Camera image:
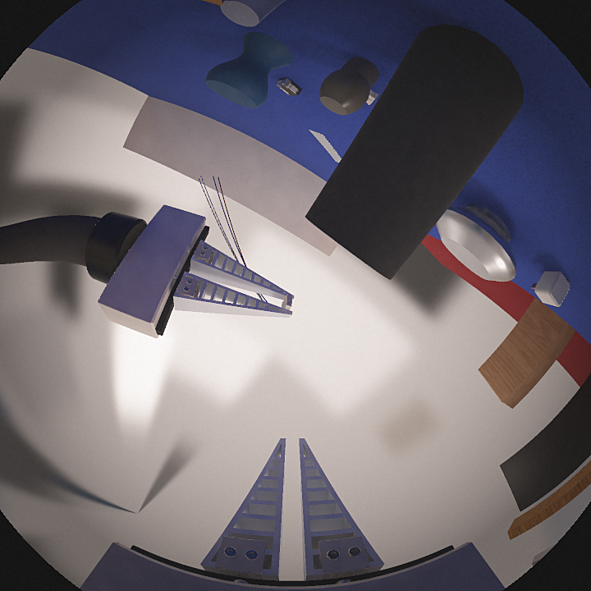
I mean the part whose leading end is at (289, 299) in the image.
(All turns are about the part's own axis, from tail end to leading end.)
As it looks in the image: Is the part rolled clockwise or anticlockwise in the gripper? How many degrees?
0°
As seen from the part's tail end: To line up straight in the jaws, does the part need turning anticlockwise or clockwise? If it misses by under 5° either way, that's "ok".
ok
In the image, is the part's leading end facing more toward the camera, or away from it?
Toward
